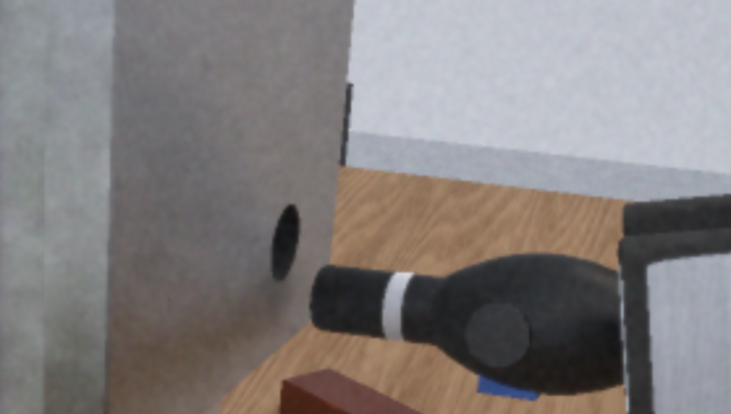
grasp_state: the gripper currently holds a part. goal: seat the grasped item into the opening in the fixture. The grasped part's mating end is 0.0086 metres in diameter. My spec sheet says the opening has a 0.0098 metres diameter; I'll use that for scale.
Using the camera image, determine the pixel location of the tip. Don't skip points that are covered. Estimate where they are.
x=321, y=297
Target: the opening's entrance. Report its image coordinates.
x=285, y=243
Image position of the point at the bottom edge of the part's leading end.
x=317, y=328
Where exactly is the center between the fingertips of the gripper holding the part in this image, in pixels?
x=626, y=328
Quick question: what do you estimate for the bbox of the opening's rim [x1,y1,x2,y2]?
[270, 203, 299, 281]
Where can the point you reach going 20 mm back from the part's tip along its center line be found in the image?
x=474, y=315
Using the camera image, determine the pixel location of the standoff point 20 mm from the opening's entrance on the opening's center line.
x=444, y=271
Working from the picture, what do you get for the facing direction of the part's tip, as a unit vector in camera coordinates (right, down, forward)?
[-0.88, -0.14, 0.45]
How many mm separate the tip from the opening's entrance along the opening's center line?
3.2 mm
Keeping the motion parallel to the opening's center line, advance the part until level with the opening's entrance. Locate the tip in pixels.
x=298, y=293
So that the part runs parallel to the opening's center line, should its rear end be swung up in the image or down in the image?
Down
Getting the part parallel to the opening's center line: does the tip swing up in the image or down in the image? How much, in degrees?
4 degrees up
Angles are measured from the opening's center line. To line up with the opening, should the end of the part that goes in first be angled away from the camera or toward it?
toward
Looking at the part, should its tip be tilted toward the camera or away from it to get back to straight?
toward
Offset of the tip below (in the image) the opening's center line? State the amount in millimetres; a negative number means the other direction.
5.9
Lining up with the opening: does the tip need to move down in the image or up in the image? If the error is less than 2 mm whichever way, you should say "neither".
Up
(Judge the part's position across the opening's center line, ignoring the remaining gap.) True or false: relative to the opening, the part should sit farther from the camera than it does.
False
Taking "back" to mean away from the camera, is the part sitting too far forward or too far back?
too far back
